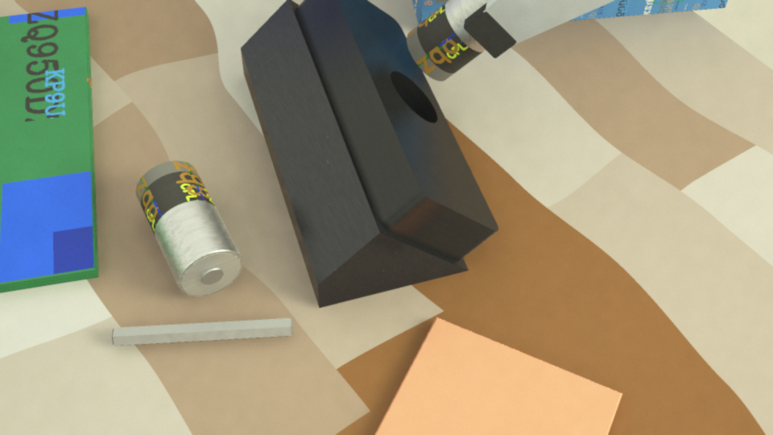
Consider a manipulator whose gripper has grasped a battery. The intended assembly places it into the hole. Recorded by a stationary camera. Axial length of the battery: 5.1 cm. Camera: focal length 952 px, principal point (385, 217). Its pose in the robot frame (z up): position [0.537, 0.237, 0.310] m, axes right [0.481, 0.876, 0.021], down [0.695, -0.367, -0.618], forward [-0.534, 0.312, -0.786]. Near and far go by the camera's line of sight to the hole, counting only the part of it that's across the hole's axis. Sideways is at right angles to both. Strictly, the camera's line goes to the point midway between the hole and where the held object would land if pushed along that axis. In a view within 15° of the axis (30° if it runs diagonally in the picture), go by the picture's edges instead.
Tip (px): (427, 56)
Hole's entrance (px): (414, 96)
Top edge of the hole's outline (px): (391, 71)
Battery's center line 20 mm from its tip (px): (460, 30)
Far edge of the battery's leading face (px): (437, 48)
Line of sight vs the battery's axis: 63°
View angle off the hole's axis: 72°
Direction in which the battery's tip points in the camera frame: [-0.69, 0.46, 0.56]
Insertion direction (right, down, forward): [-0.70, 0.59, 0.40]
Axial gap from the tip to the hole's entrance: 8 mm
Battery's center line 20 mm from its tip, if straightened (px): (460, 25)
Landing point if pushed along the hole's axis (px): (413, 68)
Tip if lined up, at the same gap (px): (428, 83)
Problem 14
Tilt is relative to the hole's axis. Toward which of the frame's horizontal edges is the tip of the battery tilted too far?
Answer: Toward the top edge
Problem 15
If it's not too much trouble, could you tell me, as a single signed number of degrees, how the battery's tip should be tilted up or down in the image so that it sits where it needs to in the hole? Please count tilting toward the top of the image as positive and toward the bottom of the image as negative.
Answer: -4°
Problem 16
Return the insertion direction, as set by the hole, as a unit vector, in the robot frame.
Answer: [-0.14, -0.70, -0.70]
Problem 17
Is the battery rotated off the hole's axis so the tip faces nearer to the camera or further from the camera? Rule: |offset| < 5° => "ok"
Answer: Further
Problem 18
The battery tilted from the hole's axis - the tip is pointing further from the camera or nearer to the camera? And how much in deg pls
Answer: Further, 11°
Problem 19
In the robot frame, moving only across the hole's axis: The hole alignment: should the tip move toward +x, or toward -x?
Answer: +x
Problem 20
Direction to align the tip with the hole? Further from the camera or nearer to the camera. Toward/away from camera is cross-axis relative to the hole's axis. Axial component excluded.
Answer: Nearer
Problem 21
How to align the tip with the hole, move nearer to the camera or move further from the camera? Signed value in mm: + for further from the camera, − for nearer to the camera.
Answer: -26
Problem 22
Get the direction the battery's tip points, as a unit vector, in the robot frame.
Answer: [-0.31, -0.60, -0.74]
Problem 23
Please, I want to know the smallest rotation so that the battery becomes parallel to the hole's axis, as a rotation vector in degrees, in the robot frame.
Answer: [-6, -7, 8]
